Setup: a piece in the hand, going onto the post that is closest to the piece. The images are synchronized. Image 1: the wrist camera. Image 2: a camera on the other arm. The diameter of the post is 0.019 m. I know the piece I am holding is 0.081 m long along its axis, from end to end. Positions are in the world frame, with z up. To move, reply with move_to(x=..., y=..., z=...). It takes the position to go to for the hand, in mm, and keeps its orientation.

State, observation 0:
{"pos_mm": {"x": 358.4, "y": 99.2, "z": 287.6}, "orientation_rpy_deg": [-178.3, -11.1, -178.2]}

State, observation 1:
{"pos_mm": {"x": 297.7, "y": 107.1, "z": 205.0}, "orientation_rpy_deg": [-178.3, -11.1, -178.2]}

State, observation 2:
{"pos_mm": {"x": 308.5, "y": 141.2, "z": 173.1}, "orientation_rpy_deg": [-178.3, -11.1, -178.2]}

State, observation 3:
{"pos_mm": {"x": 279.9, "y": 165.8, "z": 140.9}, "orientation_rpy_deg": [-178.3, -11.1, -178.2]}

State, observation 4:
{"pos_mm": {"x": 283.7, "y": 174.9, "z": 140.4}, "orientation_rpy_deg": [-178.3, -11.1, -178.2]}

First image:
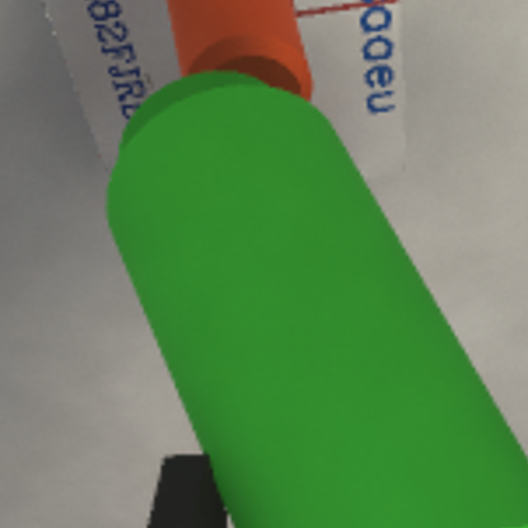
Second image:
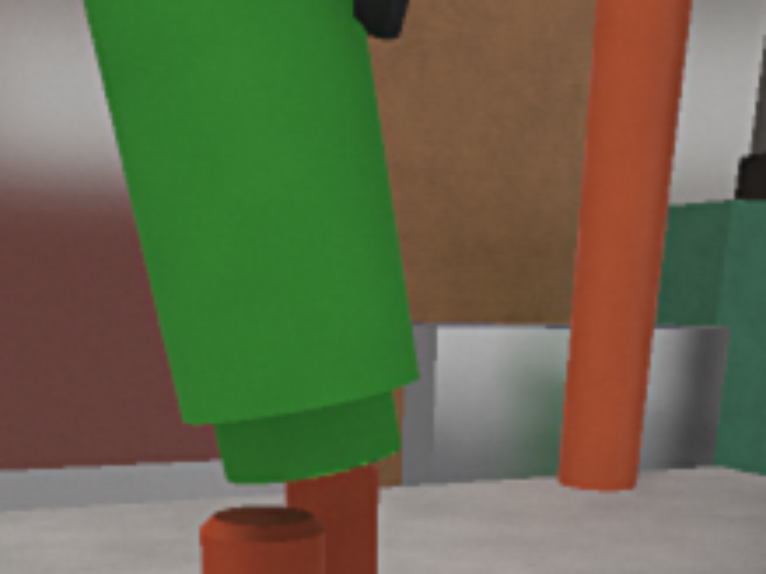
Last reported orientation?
[-178.3, -11.1, -178.2]

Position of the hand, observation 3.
{"x": 279.9, "y": 165.8, "z": 140.9}

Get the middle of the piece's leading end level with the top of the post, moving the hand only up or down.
move_to(x=283.7, y=174.9, z=132.4)
